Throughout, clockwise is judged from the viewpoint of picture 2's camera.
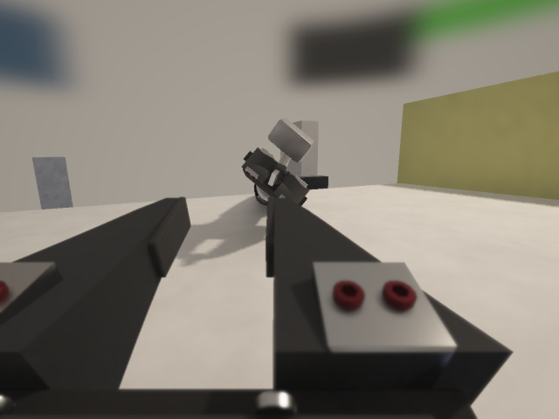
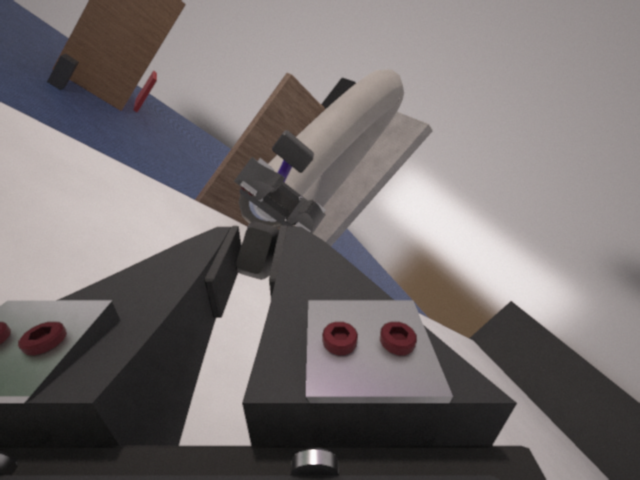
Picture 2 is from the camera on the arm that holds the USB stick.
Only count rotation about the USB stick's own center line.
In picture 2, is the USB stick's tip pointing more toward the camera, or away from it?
away

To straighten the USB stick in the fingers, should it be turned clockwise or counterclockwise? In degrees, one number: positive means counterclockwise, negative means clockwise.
16
